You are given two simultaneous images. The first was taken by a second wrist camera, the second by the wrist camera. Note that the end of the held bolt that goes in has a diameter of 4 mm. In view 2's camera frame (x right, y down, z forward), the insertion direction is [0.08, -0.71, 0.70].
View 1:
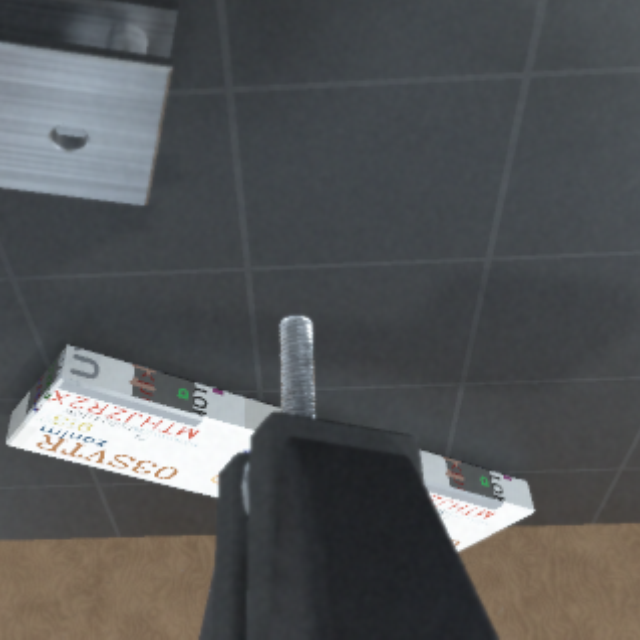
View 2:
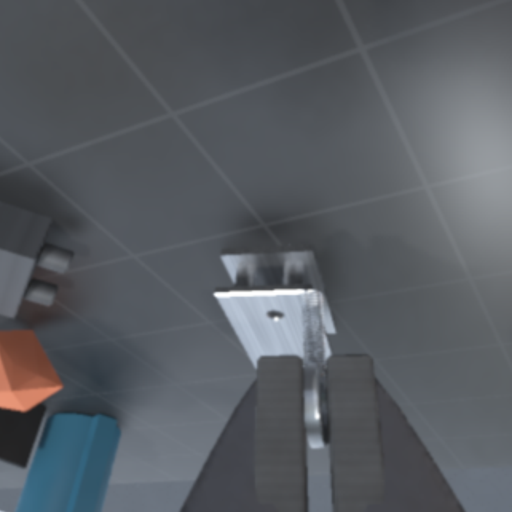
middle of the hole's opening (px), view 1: [69, 138]
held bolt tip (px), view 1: [296, 323]
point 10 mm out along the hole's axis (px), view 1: [55, 203]
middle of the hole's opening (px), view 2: [275, 315]
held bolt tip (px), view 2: [312, 295]
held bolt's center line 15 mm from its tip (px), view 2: [315, 375]
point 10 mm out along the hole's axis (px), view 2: [272, 355]
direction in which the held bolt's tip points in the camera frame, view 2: [0.02, -0.71, 0.70]
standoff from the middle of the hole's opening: 12.1 mm
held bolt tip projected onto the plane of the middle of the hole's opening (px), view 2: [313, 241]
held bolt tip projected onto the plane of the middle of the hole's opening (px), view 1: [291, 244]

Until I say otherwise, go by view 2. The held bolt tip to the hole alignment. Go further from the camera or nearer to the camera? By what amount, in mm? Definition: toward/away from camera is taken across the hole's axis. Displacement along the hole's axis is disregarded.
32.7 mm further

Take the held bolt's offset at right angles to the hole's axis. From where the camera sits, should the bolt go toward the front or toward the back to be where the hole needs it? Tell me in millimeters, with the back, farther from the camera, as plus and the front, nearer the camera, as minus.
+32.7 mm

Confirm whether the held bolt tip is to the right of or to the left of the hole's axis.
right

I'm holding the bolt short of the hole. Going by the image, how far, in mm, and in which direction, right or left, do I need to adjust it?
7.6 mm, left

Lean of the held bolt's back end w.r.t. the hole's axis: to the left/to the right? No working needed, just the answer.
right

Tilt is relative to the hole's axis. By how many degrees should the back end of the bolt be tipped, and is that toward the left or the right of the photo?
4°, toward the left.
